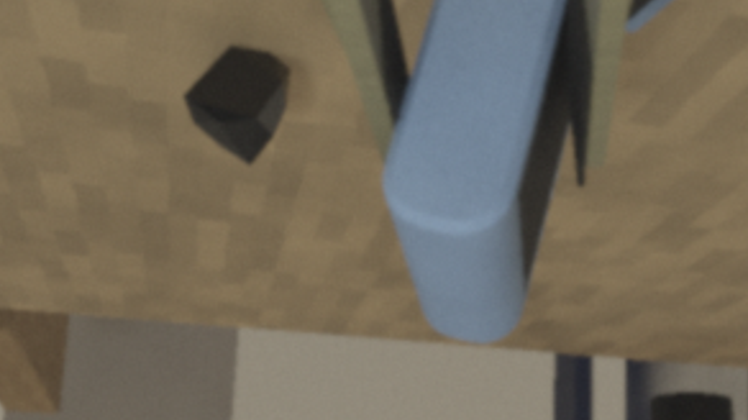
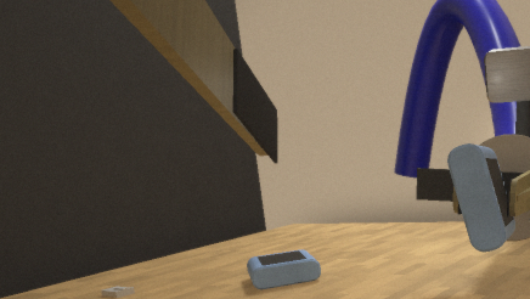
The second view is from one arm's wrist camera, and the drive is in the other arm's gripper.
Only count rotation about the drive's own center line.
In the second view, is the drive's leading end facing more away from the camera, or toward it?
Toward
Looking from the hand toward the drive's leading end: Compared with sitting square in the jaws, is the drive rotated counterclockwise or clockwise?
Clockwise
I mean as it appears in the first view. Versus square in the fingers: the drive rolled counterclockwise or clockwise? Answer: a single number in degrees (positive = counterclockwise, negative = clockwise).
-19
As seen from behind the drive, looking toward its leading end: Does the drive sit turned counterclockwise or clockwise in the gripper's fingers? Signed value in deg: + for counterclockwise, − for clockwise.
-19
